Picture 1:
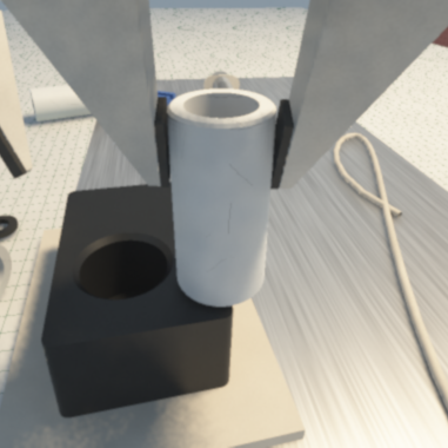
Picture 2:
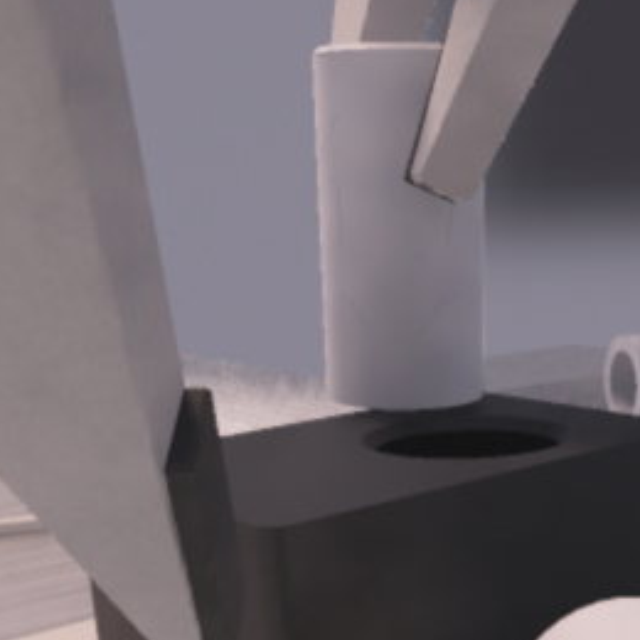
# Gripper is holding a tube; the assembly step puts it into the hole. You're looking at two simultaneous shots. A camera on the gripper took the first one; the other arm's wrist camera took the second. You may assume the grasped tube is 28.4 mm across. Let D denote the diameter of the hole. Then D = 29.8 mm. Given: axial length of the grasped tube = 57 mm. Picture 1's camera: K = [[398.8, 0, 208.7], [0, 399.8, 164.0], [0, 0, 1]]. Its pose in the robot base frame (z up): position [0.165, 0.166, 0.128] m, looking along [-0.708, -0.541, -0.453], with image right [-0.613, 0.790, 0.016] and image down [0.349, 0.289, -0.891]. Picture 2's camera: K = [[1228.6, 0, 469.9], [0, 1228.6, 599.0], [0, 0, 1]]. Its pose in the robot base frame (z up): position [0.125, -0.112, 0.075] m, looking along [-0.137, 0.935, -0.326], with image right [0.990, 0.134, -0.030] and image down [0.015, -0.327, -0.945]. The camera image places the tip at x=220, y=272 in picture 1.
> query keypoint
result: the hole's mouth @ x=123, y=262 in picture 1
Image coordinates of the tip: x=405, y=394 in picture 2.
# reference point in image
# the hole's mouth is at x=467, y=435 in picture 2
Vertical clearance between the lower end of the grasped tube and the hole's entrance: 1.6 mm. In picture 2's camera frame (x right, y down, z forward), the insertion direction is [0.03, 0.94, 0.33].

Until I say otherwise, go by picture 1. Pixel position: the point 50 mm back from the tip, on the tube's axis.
x=221, y=130
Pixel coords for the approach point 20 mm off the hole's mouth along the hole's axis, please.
x=118, y=213
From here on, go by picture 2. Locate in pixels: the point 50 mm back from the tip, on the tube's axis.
x=399, y=98
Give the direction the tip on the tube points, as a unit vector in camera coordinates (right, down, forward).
[0.00, 0.94, 0.34]
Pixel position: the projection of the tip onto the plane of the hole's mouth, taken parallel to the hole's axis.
x=405, y=403
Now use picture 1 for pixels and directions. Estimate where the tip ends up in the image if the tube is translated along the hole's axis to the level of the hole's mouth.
x=220, y=276
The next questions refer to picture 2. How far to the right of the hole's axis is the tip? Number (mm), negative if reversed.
-10.2
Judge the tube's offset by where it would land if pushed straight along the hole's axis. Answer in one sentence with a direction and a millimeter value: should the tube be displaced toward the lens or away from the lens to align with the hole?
It should be displaced 31.8 mm toward the lens.
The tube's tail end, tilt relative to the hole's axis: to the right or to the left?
right
